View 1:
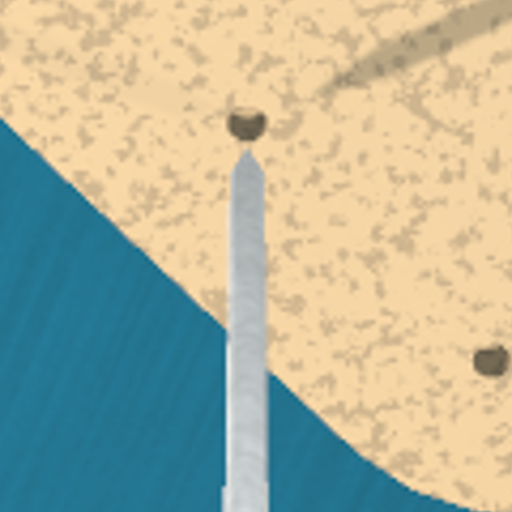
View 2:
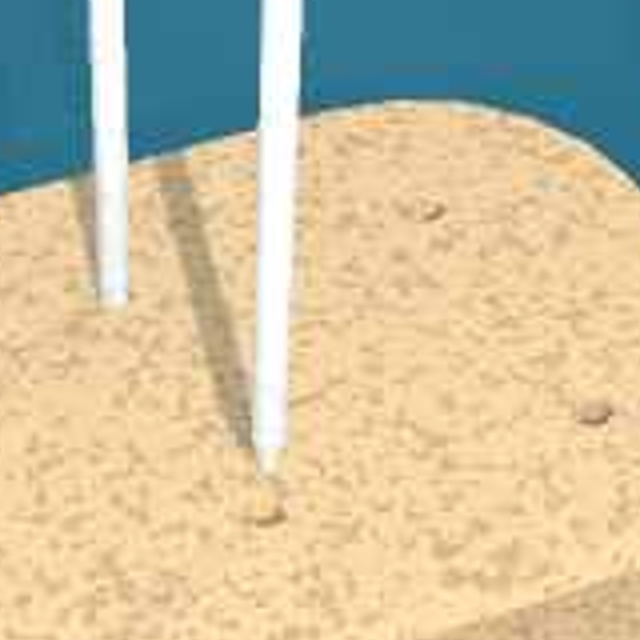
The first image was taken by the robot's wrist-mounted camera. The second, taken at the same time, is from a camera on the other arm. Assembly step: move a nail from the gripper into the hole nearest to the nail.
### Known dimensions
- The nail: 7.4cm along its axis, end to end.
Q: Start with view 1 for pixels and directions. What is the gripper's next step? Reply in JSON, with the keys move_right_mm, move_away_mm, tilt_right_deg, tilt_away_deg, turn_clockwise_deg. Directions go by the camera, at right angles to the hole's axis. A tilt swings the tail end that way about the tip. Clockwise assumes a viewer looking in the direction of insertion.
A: {"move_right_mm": 0.0, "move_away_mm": -0.1, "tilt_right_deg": 0, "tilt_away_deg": 0, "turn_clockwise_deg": 0}
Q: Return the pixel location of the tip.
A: (247, 151)
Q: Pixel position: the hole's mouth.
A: (247, 123)
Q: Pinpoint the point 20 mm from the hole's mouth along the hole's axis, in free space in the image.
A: (247, 293)
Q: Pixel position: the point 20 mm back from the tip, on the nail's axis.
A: (246, 330)
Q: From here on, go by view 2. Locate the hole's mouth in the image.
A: (263, 512)
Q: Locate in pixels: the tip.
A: (266, 472)
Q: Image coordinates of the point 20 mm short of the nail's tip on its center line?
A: (275, 206)
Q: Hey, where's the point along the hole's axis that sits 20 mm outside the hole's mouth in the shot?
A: (270, 254)
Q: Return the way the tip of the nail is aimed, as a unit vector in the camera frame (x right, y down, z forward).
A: [-0.04, 0.65, 0.76]
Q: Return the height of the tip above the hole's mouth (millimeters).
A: 3.4
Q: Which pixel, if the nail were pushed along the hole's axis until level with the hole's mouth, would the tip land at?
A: (265, 512)
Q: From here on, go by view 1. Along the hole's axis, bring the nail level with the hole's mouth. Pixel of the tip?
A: (247, 125)
